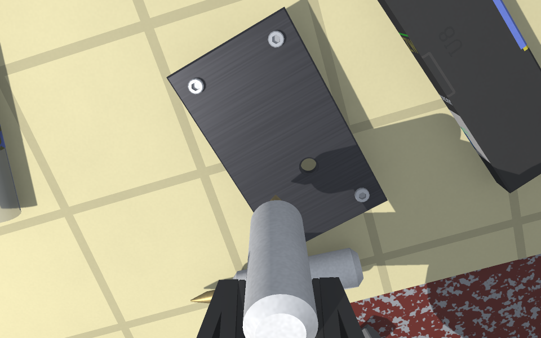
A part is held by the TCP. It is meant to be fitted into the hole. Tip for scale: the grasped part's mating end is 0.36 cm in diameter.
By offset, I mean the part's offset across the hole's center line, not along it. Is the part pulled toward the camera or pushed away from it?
pushed

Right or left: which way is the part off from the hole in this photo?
It's off to the left.

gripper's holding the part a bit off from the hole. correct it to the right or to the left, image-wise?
to the right

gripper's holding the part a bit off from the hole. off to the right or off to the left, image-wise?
to the left
